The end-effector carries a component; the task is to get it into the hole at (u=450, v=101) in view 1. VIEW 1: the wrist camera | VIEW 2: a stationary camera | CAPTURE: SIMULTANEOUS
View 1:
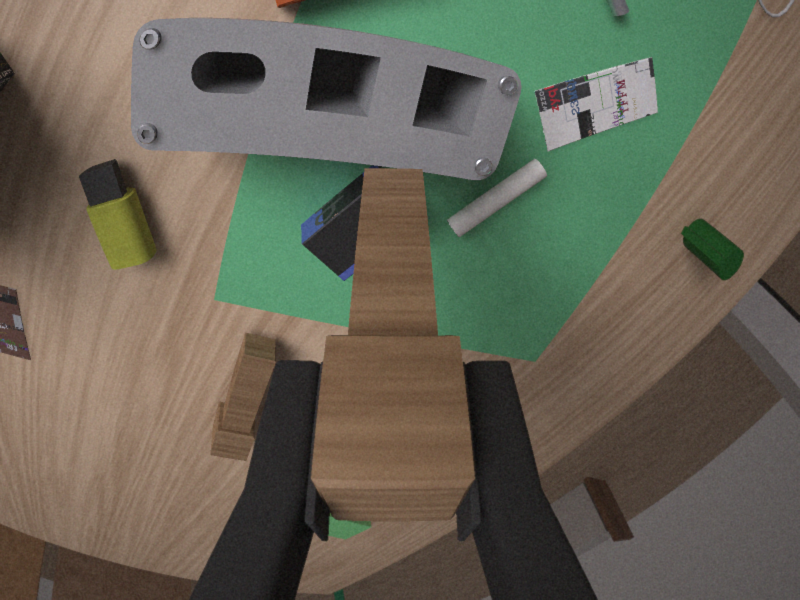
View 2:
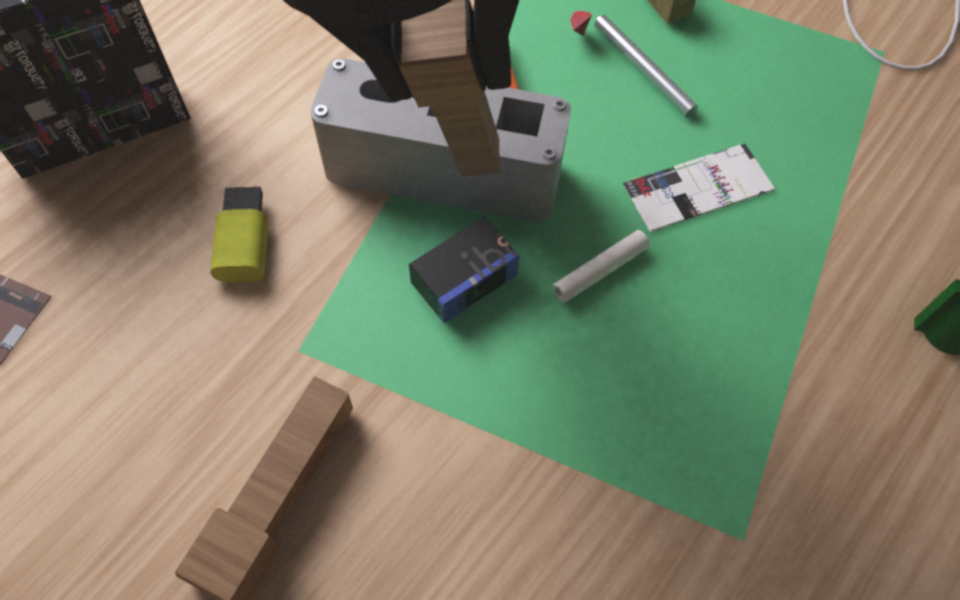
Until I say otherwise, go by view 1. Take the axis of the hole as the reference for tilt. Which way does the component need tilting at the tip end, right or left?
Left
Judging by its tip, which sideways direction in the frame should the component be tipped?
Left
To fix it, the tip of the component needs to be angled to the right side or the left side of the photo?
It needs to be angled to the left side.
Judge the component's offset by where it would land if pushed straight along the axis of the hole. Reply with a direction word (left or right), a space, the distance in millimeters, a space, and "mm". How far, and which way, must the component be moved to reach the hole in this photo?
right 18.0 mm
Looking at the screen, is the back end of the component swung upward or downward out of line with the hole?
downward
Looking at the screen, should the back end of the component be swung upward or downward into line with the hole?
upward
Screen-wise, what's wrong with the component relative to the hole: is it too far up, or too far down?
It's too far down on the screen.
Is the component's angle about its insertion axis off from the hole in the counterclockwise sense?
Yes.
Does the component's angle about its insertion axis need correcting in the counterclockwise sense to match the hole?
No.
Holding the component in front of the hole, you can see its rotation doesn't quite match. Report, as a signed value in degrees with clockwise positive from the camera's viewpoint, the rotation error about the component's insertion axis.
-13 degrees
